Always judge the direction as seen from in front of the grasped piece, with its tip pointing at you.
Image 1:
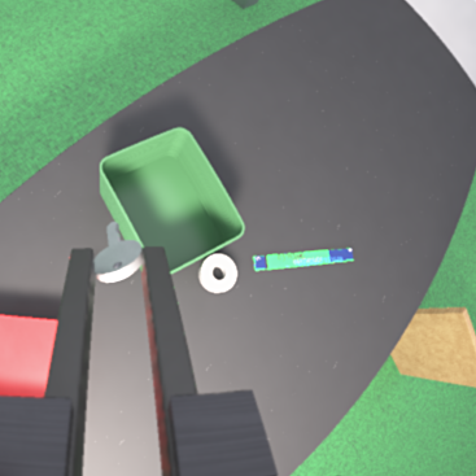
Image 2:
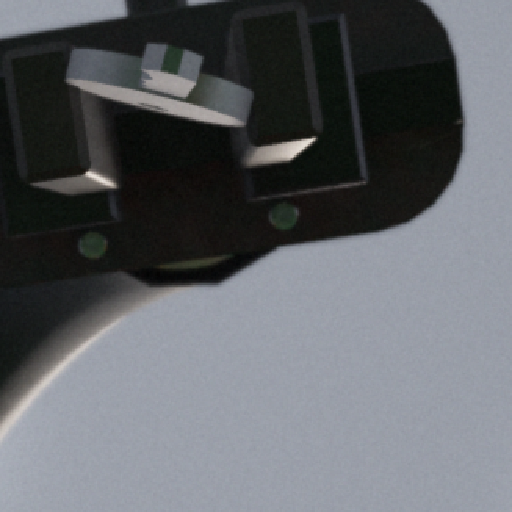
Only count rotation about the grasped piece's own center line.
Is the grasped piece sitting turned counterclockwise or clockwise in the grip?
Clockwise
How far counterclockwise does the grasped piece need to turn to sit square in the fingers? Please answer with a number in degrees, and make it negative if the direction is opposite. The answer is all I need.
23
